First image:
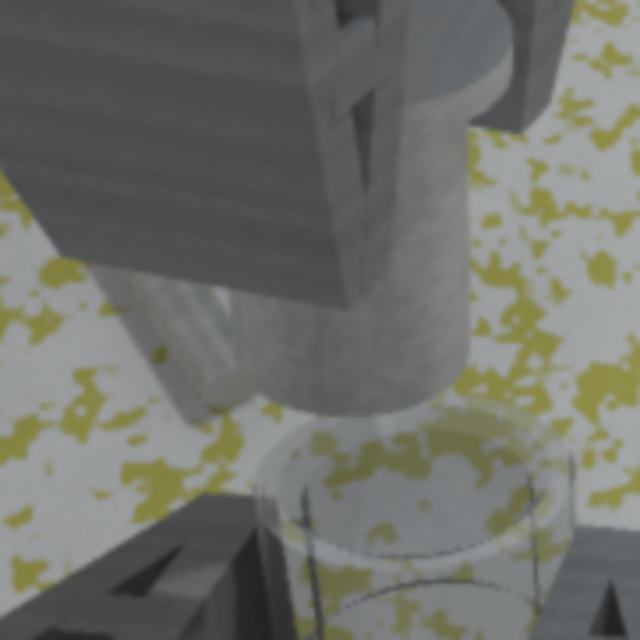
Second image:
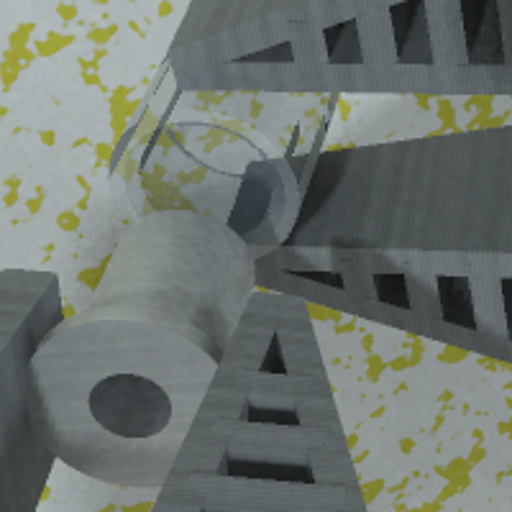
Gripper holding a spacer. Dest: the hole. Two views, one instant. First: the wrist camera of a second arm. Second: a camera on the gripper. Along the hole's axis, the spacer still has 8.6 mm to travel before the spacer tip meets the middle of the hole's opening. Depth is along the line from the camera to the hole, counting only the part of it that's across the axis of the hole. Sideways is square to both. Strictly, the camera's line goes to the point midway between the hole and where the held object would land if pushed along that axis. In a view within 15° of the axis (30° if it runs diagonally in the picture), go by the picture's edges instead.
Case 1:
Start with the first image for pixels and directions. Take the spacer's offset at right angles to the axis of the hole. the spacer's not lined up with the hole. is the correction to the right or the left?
to the right

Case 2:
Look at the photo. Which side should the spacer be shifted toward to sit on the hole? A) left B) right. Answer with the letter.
B

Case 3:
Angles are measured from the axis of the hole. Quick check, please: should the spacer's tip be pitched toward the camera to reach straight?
Yes

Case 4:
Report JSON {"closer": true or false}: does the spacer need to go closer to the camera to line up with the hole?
{"closer": true}

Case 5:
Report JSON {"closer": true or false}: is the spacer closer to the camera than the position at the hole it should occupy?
{"closer": false}
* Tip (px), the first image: (353, 348)
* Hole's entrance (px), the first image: (417, 476)
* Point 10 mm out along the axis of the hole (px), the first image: (404, 336)
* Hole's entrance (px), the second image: (204, 189)
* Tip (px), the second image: (185, 268)
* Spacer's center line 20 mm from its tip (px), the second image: (133, 397)
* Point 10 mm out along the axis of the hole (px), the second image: (177, 250)
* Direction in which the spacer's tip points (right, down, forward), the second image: [-0.03, -0.51, 0.86]
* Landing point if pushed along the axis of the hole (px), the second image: (207, 215)
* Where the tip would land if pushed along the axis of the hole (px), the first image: (366, 468)
